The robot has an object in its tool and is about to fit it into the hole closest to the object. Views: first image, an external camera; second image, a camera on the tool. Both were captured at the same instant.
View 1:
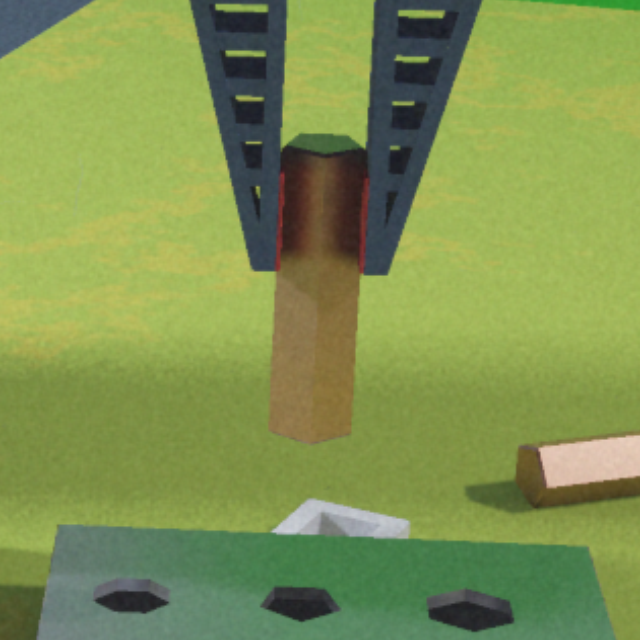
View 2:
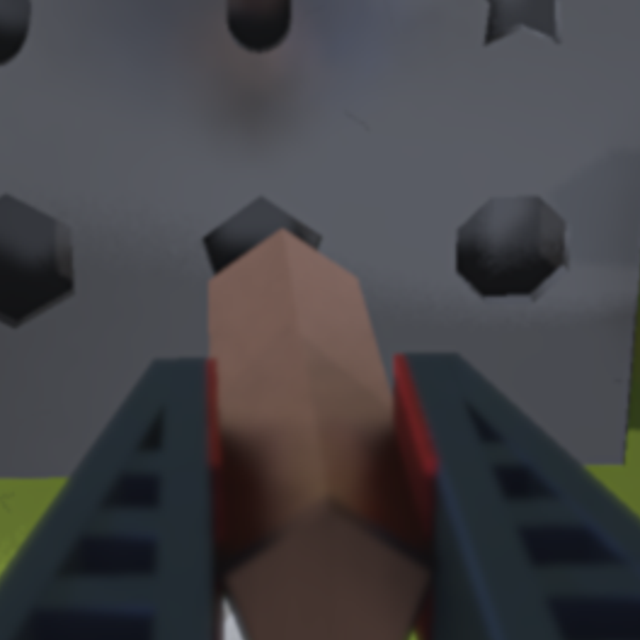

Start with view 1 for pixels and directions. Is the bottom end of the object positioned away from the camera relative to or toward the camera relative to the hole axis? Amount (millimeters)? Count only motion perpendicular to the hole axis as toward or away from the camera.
Toward, 10.2 mm
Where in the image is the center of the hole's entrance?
[300, 602]
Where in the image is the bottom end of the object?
[309, 429]
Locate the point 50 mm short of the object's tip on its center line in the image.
[322, 173]
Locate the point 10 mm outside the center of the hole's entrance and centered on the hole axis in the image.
[302, 556]
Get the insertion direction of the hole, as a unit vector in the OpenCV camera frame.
[-0.02, 0.94, 0.34]
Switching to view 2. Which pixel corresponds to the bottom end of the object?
[282, 300]
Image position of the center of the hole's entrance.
[261, 256]
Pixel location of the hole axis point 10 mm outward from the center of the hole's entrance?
[265, 283]
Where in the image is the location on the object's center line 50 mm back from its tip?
[321, 558]
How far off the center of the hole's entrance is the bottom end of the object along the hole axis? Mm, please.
41.1 mm
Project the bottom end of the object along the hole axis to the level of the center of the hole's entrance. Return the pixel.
[264, 182]
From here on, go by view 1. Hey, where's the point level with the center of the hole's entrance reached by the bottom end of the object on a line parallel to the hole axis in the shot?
[298, 626]
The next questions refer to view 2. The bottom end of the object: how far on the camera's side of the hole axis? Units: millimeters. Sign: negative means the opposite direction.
10.0
